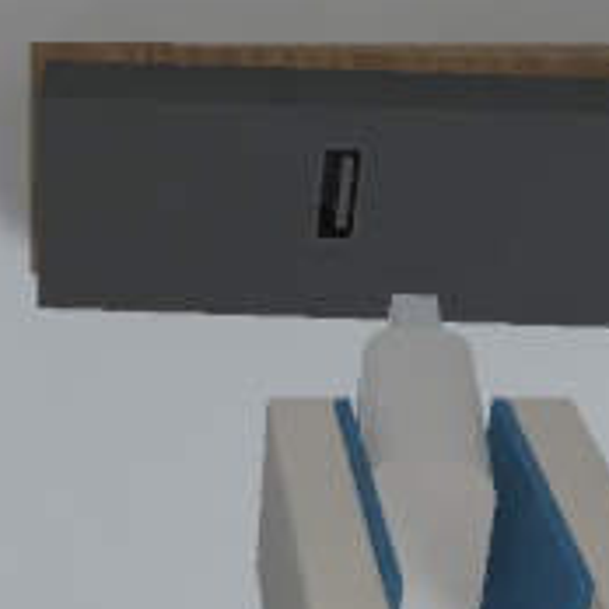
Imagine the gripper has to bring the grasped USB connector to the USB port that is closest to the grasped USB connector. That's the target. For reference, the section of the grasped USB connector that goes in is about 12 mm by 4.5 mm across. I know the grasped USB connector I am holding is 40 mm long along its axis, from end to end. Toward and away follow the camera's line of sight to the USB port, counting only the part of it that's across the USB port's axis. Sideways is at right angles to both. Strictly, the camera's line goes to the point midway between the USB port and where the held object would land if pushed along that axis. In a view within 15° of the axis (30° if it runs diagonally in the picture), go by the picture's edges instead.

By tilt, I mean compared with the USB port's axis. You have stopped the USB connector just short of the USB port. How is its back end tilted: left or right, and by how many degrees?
Left, 4.9°
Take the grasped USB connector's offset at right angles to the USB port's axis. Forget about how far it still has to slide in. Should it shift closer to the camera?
No
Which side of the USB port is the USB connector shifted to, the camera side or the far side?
The camera side, 5.6 mm.
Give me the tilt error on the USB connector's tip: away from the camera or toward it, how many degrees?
Away from the camera, 5.6°
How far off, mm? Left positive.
-2.4 mm
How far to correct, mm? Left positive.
2.4 mm
